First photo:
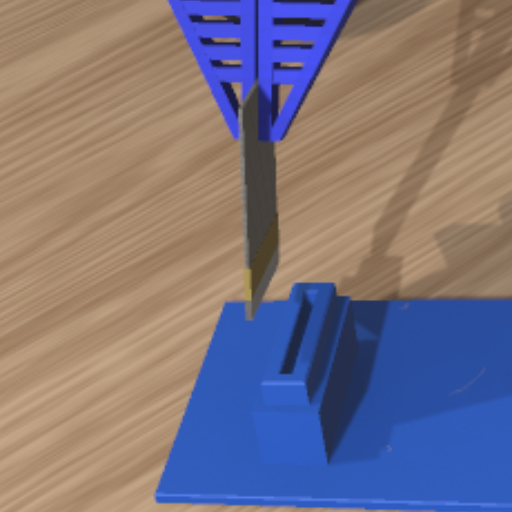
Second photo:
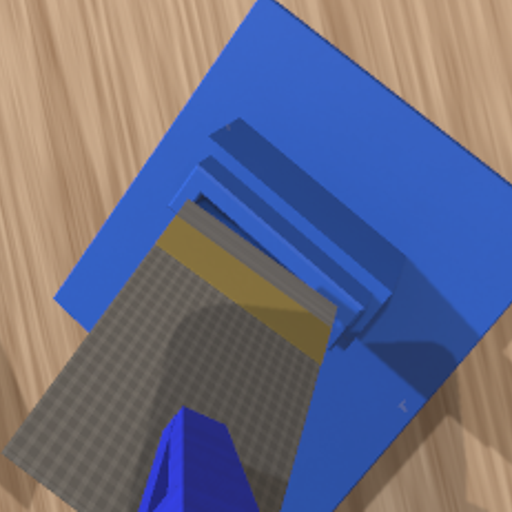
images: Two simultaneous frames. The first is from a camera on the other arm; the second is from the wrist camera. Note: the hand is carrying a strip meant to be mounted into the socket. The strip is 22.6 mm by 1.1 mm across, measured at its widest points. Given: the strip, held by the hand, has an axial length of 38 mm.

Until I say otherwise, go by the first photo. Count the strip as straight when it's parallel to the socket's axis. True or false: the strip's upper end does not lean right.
false
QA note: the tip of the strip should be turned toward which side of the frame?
Right
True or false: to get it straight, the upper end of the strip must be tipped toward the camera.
True
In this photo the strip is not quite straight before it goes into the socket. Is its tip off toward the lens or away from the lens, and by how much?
Toward the lens, 7.2°
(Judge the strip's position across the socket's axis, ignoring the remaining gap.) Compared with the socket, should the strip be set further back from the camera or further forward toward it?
Further forward
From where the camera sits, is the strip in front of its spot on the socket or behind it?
behind
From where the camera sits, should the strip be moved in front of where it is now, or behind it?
in front
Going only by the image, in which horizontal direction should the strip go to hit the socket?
Rightward
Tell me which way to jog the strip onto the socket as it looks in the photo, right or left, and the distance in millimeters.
Right, 5 millimeters
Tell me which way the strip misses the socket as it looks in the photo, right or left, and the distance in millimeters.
Left, 5 millimeters
